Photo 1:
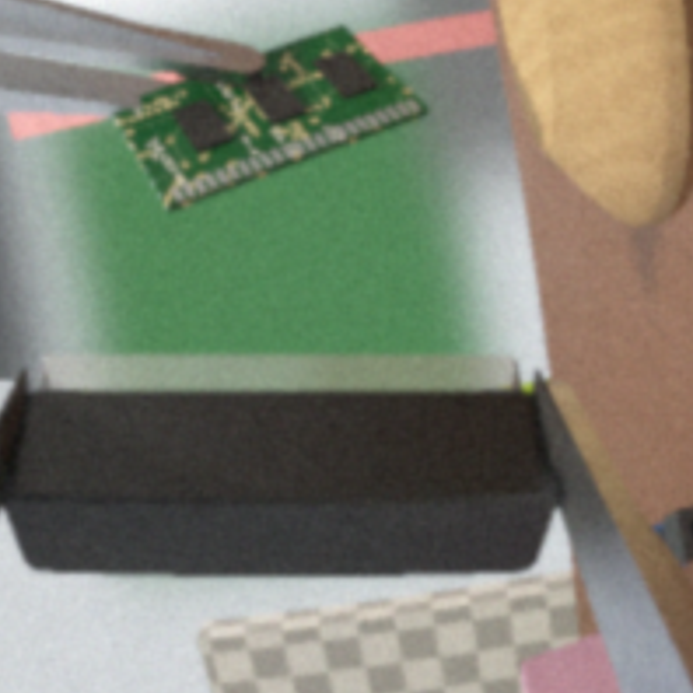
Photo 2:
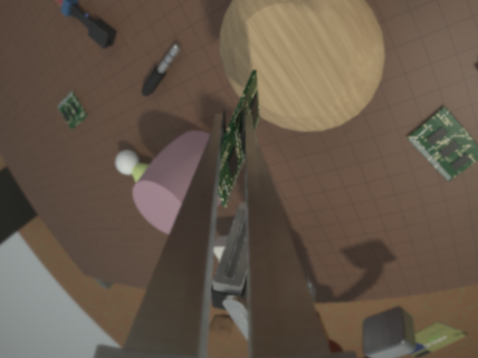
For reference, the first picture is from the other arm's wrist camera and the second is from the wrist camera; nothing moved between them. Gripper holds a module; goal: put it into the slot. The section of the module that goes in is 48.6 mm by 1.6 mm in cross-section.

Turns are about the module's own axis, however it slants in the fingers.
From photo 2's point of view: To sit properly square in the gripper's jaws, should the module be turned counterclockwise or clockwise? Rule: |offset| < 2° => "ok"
counterclockwise
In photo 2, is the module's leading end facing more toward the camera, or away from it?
away
